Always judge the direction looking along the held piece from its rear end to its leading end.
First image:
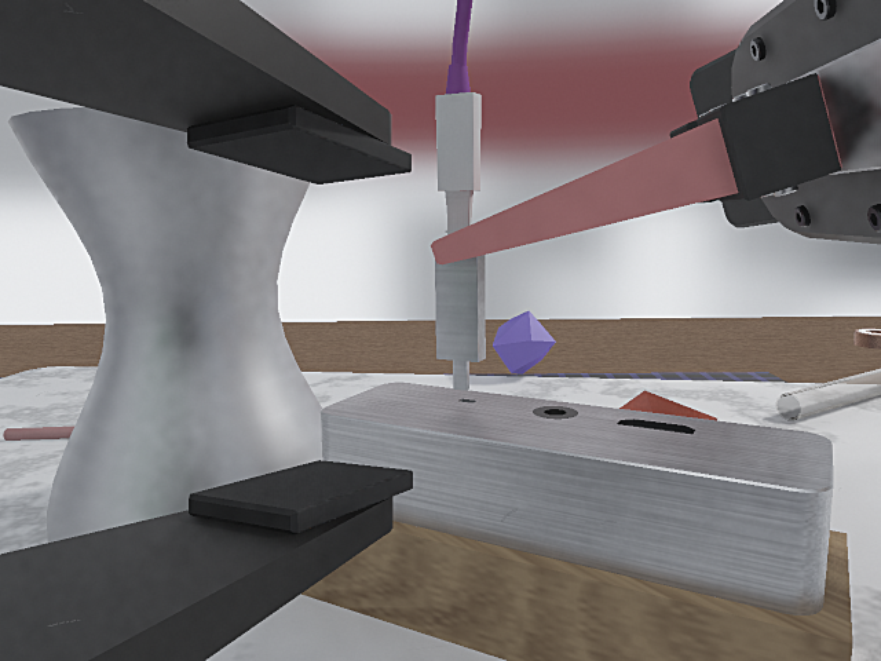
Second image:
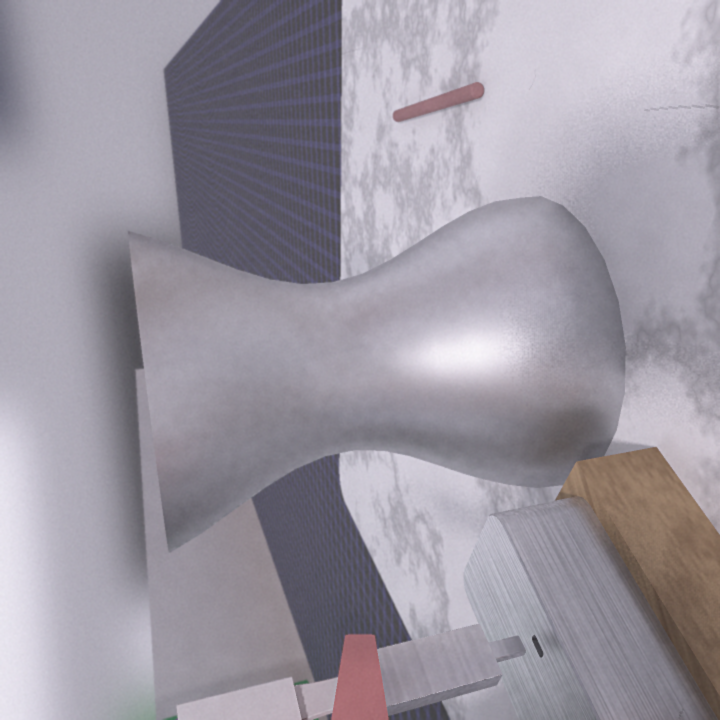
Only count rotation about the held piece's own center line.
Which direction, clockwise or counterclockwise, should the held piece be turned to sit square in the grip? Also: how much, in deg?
Counterclockwise, 19.4 degrees
